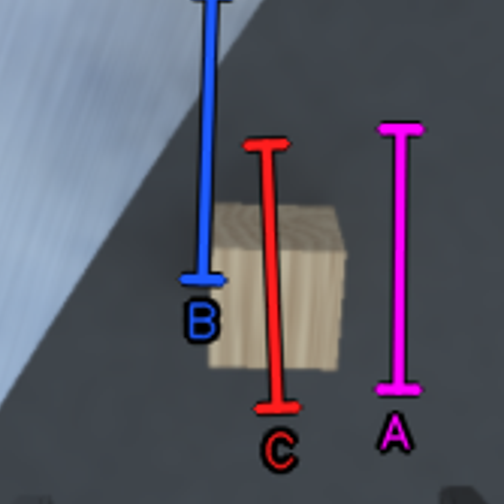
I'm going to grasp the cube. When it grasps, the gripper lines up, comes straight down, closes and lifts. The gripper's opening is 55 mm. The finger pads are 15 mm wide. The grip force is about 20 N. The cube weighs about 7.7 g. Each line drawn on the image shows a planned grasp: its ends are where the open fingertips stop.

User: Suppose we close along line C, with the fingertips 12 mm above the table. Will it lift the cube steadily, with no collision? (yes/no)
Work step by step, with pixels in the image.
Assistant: Open fingertips: (266, 144) and (277, 408)
Way in: clear.
The fingers overlap it by 12 mm from their tips.
Width at the pads: 24 mm
Once gripped, the pads press on it head-on.
Weight: about 7.7 g
Center of mass: (273, 284), 0 mm horizontally from the middle of where it's gripped
The pads can hold that.
Answer: yes
